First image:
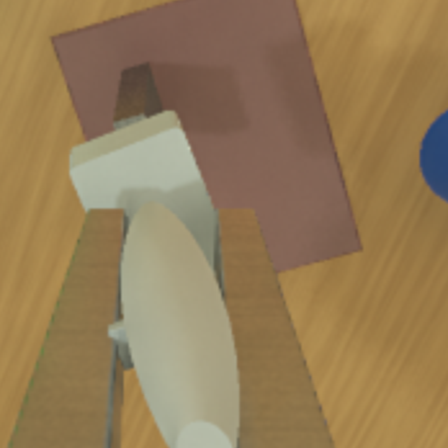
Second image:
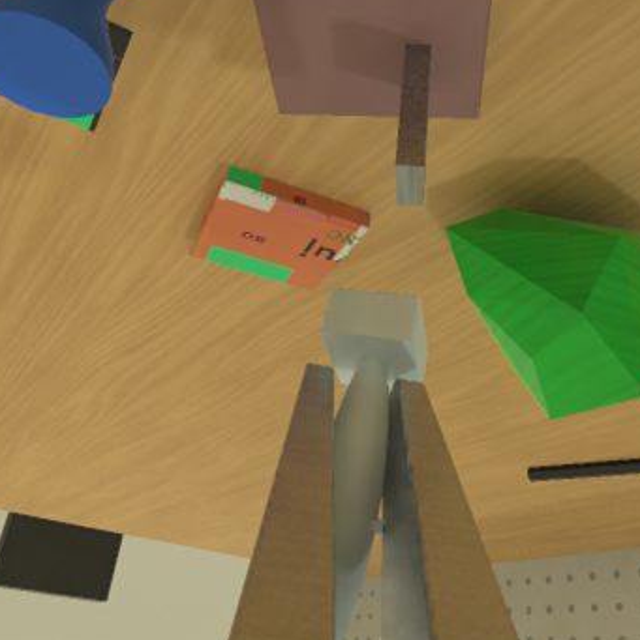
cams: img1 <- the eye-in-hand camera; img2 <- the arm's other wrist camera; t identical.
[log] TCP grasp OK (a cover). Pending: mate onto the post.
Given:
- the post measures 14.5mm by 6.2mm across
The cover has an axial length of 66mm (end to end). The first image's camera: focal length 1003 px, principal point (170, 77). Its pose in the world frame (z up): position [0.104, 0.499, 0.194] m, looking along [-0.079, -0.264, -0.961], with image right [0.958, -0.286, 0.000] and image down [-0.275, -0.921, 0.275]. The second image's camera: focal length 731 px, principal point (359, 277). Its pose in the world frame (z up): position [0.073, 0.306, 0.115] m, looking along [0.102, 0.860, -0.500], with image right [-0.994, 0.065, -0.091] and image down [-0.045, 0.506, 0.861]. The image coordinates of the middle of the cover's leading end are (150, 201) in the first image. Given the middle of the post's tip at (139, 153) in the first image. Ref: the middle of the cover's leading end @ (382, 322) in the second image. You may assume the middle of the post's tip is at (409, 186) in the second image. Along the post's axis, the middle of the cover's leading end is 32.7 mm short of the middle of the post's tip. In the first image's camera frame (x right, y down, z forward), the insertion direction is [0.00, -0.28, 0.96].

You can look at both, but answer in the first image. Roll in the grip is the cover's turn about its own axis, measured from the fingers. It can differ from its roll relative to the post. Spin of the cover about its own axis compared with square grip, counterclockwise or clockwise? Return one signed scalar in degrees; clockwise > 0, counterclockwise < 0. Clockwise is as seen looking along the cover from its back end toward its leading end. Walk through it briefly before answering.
Across its leading end, its midline runs from (98, 221) to (203, 180)
Square in the fingers, that would run from (94, 203) to (206, 199)
So it's rolled about 21° counterclockwise
=> -21
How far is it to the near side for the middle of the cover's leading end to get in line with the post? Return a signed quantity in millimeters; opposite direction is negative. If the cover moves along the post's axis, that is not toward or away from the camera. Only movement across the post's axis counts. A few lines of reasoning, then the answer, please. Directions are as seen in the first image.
The first image: leading end at (150, 201), post at (139, 153)
The second image: leading end at (382, 322), post at (409, 186)
Let g be the gap along the axis, d the offset away from the first image's camera, and s the offset to the right in the first image
s ≈ 2.5 mm
In the first image it looks 7.4 mm out along the axis: 0.35 g + 0.94 d - 0.02 s = 7.4
In the second image it looks 27.9 mm out along the axis: 0.79 g - 0.58 d - 0.19 s = 27.9
Solving: g = 32.8 mm, d = -4.3 mm
=> -4.3
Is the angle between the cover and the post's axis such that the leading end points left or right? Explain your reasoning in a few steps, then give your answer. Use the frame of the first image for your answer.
Leading end at (150, 201)
50 mm back along its center line: (186, 367)
If it were straight, that would be at (142, 381)
The difference has a component of 43.4 px right
At about 9.15 px/mm, that's 43.4 / 9.15 = 4.7 mm
Its back end leans asin(4.7 / 50) = 5° that way, so its leading end points left
=> left
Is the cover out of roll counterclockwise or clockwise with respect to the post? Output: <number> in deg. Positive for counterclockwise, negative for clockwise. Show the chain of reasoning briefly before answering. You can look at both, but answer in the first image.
Across its leading end, its midline runs from (98, 221) to (203, 180)
Matched to the post, that would run from (97, 218) to (204, 184)
So it's rolled about 4° counterclockwise
=> 4
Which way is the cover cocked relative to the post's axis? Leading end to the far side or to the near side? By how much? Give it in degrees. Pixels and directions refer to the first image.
2° to the far side
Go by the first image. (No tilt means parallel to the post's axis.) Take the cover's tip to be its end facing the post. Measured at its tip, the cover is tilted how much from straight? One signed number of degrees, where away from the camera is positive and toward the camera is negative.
+2°
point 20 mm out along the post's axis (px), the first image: (136, 193)
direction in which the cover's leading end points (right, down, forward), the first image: [-0.10, -0.24, 0.96]
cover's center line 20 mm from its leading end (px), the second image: (363, 414)
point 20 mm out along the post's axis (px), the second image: (404, 262)
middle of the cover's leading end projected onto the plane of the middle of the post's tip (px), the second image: (393, 194)
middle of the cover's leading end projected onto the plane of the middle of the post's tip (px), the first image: (154, 132)
